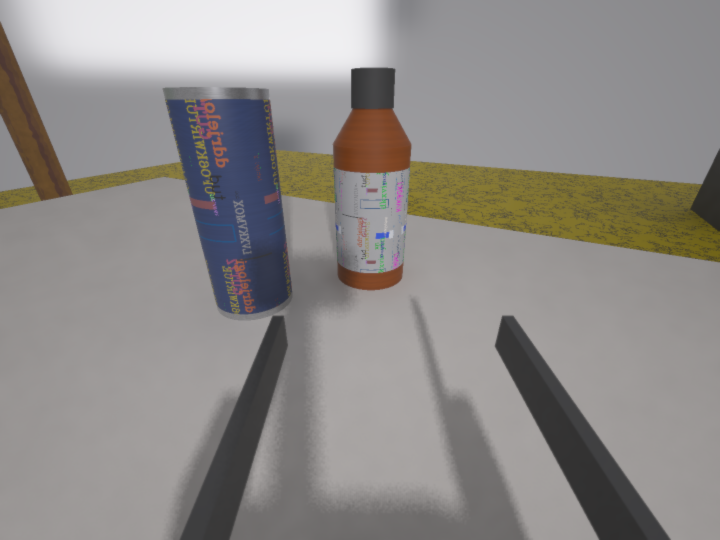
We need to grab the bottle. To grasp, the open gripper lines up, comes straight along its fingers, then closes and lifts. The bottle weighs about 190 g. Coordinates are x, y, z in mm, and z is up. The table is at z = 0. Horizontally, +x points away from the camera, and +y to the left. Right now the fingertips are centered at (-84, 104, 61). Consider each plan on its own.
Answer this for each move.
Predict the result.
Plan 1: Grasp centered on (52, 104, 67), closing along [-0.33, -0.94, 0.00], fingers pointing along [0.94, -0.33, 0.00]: It slips out as the fingers close.
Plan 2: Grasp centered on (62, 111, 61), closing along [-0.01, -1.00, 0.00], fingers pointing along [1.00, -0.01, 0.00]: It's held firmly, and lifts cleanly.
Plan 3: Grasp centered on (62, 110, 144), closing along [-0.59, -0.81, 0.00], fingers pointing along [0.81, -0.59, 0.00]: A finger hits the can on the way in.
